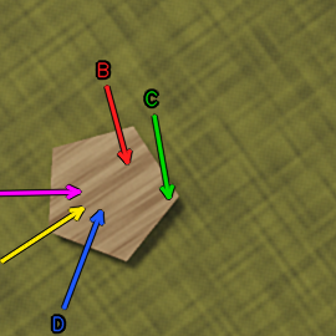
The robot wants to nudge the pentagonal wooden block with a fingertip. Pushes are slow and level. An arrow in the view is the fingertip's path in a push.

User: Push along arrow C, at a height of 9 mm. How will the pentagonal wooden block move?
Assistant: It slides, and turns clockwise by about 20° (seen from above).
